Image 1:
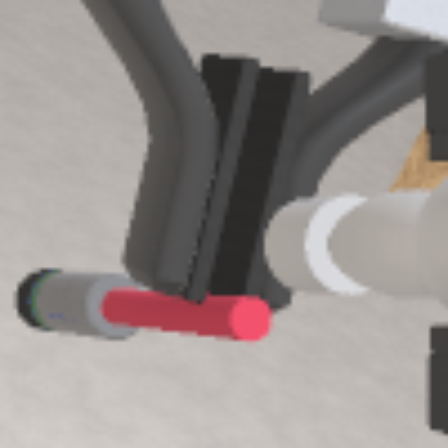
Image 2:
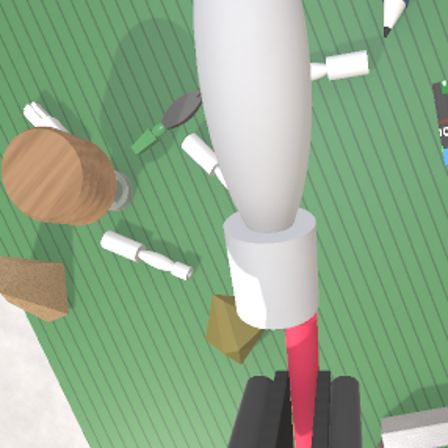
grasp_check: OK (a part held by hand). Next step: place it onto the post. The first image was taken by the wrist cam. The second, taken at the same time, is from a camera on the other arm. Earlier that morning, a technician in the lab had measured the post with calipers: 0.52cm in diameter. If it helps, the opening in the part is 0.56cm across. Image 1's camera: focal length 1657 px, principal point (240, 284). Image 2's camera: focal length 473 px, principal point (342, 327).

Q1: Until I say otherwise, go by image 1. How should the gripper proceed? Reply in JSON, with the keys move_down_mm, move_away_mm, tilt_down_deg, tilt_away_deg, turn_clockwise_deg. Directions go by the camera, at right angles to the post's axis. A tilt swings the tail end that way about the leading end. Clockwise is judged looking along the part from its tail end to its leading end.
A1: {"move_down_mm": 8.7, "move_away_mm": -3.2, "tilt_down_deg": 0, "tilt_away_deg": 0, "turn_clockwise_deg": 0}
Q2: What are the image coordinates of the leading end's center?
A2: (306, 245)
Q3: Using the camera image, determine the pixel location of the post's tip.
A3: (251, 319)
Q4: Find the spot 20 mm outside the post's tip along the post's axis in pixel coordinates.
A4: (321, 326)
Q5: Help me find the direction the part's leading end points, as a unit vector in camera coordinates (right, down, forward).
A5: [-0.36, -0.02, 0.93]
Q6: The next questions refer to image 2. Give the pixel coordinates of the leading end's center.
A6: (278, 306)
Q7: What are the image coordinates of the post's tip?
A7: (300, 315)
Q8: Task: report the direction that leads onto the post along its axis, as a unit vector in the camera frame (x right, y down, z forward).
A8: [0.00, 0.80, 0.60]
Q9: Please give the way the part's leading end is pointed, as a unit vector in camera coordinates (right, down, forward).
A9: [0.00, 0.80, 0.60]
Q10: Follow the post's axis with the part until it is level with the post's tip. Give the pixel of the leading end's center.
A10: (282, 353)
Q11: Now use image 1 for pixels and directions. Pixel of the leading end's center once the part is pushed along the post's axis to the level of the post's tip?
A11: (279, 246)
